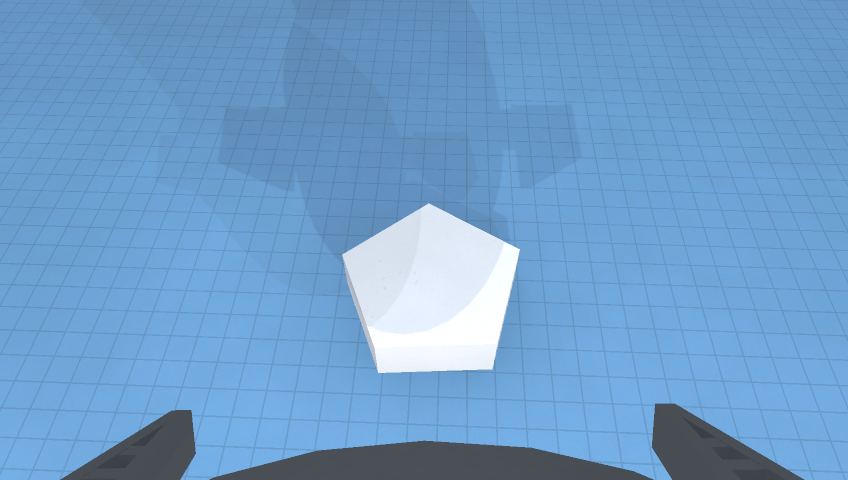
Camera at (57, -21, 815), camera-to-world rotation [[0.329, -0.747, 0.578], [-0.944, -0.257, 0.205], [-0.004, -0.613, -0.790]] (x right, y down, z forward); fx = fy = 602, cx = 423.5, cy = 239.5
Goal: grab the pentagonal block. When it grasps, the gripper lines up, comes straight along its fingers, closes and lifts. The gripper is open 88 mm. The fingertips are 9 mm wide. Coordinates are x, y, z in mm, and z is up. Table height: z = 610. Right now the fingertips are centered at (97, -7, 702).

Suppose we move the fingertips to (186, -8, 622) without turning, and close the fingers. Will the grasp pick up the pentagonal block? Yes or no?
No

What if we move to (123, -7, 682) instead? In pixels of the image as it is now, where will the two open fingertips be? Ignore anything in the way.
(278, 358) and (641, 353)

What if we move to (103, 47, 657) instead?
(84, 405) and (406, 401)
